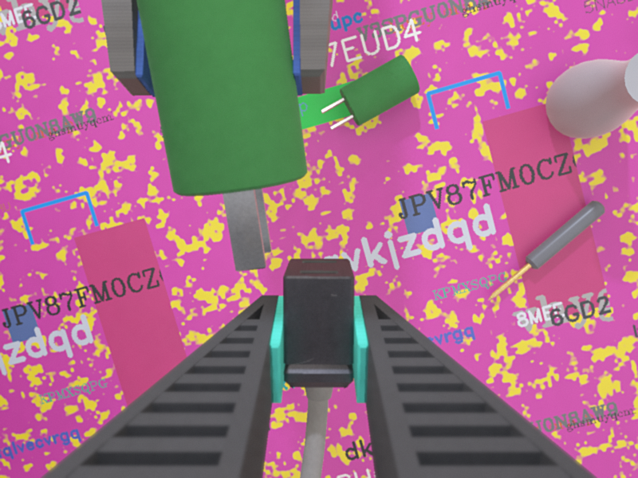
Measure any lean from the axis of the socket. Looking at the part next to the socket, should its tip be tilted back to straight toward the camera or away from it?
Its tip should be tilted back toward the camera.
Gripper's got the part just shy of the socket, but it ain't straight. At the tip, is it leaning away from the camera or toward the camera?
Away
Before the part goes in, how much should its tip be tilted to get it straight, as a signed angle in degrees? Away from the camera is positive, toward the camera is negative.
-6°
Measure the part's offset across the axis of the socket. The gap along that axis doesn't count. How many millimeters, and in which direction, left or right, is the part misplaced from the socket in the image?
14.1 mm, left
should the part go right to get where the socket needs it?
yes
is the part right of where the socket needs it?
no
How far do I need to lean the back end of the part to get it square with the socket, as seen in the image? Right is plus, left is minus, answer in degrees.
8°
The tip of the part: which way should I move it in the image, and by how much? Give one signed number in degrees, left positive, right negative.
8°
